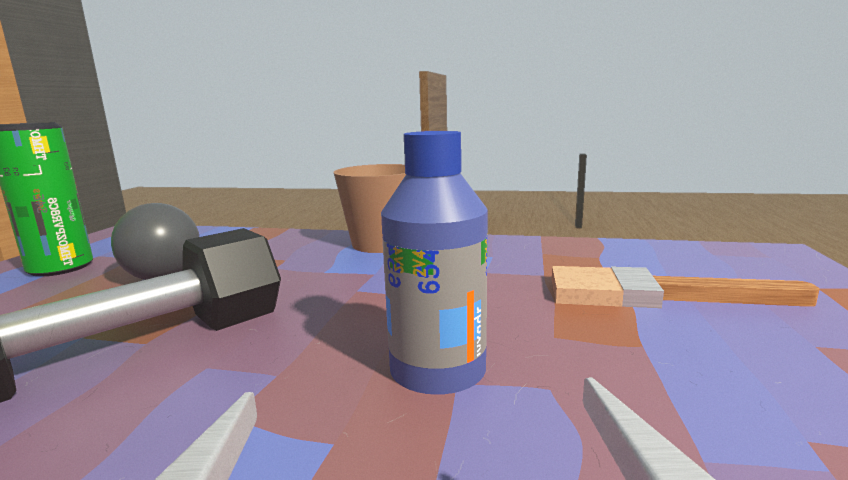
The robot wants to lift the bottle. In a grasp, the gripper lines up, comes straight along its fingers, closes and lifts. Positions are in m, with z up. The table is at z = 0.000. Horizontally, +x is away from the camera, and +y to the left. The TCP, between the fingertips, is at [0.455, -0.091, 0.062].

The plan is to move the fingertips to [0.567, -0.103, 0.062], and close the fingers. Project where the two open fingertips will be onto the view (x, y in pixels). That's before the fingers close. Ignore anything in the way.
[353, 268] and [537, 261]

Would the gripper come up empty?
No.

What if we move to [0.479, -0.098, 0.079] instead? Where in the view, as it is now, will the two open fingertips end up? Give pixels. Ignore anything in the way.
[294, 314] and [583, 302]

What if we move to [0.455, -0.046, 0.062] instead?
[98, 408] and [427, 394]
